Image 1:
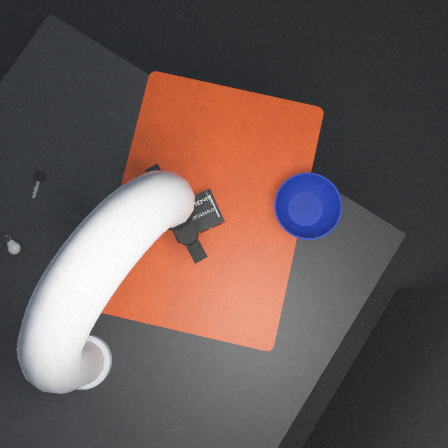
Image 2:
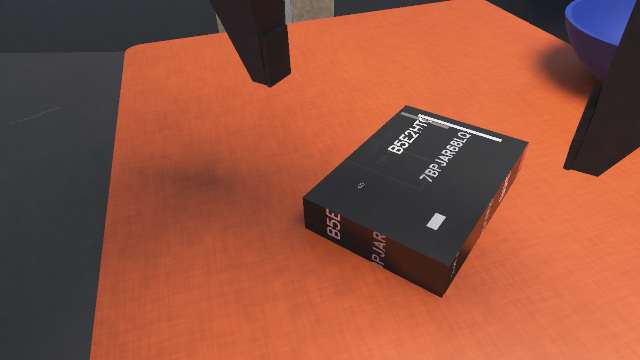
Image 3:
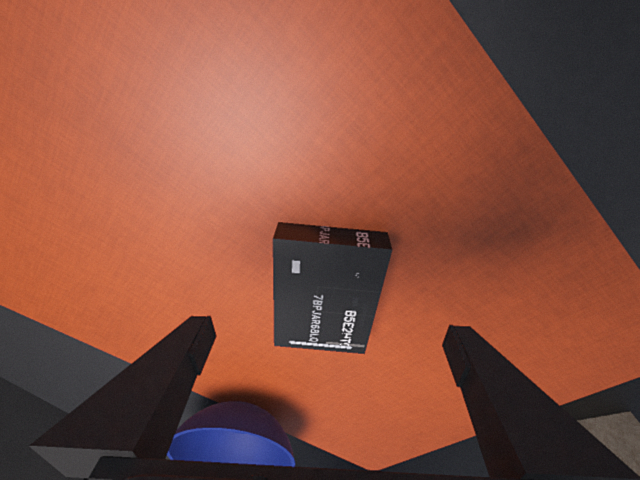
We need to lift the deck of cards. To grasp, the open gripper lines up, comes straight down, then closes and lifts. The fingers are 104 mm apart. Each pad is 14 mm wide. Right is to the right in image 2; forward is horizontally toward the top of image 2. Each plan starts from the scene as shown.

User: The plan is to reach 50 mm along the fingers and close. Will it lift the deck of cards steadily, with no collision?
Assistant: Yes.

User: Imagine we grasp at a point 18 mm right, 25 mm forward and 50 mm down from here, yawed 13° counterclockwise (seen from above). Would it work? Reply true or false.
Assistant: true

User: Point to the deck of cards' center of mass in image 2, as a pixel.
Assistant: (420, 183)

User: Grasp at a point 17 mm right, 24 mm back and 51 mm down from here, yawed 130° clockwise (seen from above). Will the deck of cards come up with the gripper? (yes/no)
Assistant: no

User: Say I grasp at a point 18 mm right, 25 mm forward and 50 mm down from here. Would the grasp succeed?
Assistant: Yes.

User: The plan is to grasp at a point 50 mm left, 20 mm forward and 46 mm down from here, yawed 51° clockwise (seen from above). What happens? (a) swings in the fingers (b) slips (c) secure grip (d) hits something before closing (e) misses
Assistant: e

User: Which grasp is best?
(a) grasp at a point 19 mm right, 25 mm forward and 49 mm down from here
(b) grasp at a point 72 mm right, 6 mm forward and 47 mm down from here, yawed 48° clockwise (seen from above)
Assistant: (a)

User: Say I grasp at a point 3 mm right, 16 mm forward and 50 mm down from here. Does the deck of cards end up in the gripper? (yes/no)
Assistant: yes

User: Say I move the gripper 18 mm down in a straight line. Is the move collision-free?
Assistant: Yes.

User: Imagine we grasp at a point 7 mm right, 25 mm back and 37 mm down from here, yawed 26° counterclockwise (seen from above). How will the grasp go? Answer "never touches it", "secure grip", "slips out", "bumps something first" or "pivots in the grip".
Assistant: never touches it
